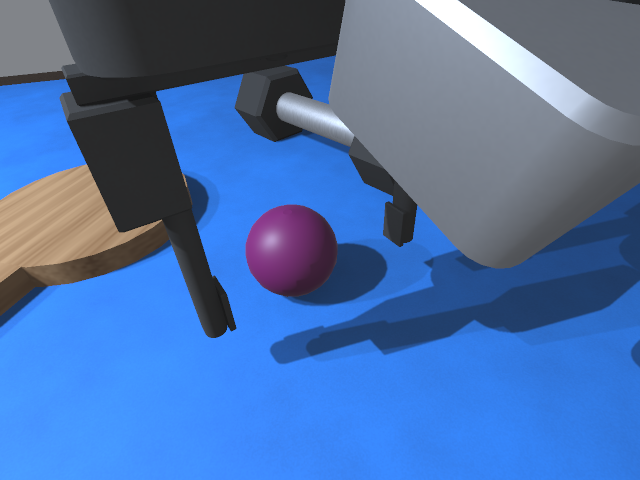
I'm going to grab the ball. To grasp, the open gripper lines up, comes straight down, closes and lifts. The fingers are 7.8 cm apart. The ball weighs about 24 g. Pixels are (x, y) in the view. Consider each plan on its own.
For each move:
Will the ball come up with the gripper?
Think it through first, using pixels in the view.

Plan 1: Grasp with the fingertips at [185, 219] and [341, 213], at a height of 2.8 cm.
Way in: clear.
The fingers overlap it by 1.0 cm from their tips.
They only catch its edge, so the first finger pushes it aside.
Answer: No

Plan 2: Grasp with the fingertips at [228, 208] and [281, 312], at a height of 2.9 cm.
Way in: clear.
The fingers overlap it by 0.9 cm from their tips.
They meet a corner or a slope.
That's too steep for friction to hold.
Answer: No
